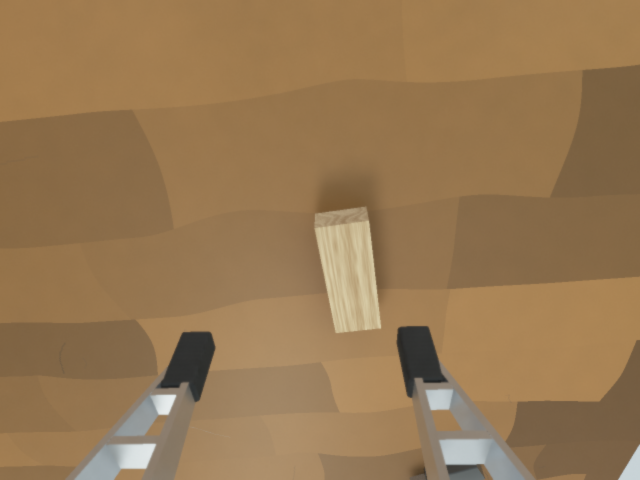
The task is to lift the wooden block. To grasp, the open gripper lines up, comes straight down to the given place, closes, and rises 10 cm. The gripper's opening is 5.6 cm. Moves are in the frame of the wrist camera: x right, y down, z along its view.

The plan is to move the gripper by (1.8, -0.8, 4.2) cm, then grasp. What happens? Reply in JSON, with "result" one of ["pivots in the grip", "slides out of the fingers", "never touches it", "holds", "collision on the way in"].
{"result": "never touches it"}

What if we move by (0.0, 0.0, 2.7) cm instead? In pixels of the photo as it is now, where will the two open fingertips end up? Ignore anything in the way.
(233, 321) and (382, 317)

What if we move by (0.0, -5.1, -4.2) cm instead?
(156, 140) and (439, 127)

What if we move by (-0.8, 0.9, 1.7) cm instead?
(205, 351) and (365, 347)

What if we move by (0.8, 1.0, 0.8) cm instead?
(244, 363) and (415, 359)

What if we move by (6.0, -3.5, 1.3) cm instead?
(398, 228) and (565, 222)

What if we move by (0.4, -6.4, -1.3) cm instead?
(216, 119) and (422, 110)

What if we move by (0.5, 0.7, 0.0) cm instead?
(230, 361) and (413, 357)
